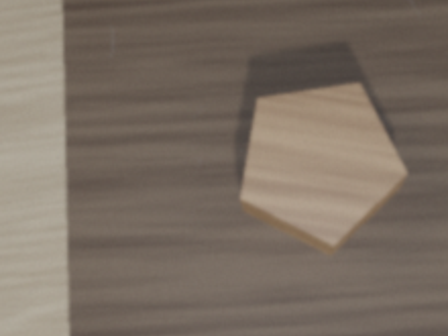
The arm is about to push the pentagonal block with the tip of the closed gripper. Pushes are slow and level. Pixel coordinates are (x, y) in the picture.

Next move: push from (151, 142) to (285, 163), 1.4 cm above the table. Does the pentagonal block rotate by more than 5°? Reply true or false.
false

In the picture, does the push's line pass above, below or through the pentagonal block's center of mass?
Through it

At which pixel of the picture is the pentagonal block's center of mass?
(318, 167)

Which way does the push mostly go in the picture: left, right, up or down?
right
